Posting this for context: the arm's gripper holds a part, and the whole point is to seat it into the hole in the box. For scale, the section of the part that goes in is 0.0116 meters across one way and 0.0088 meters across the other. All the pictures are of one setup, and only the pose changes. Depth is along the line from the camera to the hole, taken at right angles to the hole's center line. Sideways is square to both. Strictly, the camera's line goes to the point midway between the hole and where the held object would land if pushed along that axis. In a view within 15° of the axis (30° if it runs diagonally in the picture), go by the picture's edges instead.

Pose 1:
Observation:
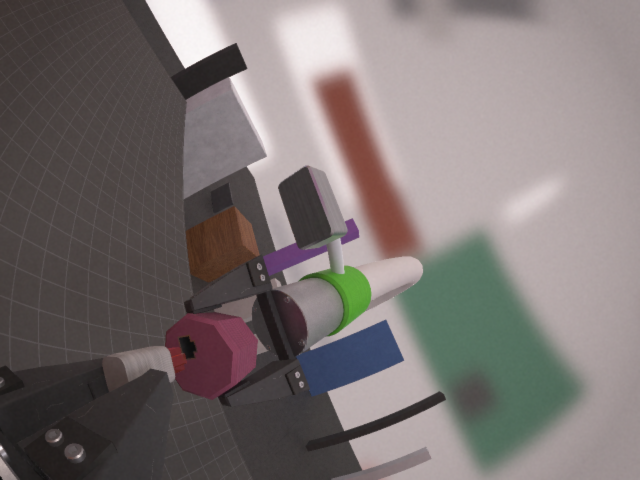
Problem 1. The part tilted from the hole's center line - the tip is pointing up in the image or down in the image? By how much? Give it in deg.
up, 0.4°

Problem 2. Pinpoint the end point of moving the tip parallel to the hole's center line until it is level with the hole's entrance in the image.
(188, 354)

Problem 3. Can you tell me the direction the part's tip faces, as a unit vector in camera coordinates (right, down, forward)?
[-0.01, 0.24, 0.97]

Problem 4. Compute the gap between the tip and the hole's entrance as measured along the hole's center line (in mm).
12 mm

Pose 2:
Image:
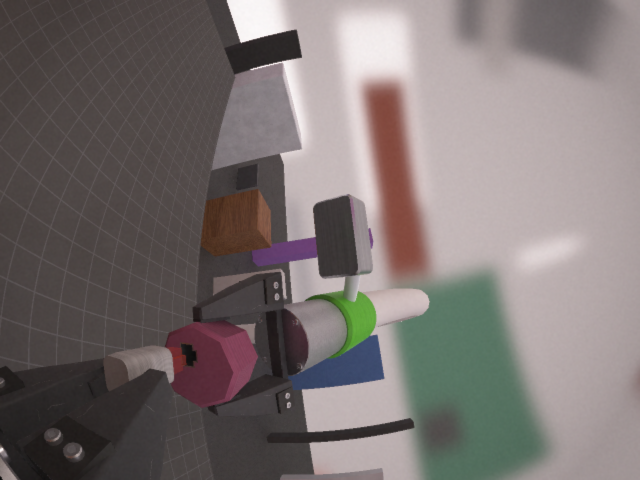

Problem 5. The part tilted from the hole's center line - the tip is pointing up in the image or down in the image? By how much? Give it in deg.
up, 0.2°

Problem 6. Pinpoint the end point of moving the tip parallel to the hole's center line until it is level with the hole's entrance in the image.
(187, 354)

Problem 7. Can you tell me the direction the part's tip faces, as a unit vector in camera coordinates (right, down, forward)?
[-0.02, 0.24, 0.97]

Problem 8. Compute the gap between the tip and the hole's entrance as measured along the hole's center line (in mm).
11 mm

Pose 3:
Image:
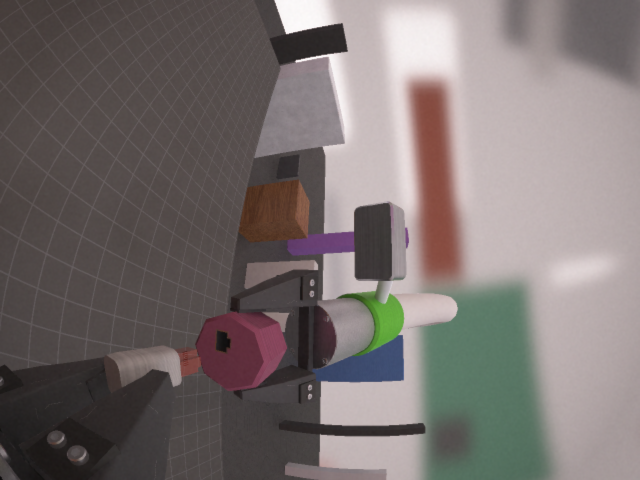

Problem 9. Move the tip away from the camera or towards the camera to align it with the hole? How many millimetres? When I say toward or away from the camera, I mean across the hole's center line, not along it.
towards, 2 mm

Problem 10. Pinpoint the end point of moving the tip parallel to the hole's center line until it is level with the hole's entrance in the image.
(221, 349)

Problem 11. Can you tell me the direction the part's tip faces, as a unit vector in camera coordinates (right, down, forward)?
[0.27, 0.19, 0.95]

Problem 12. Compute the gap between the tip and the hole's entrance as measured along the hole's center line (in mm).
29 mm
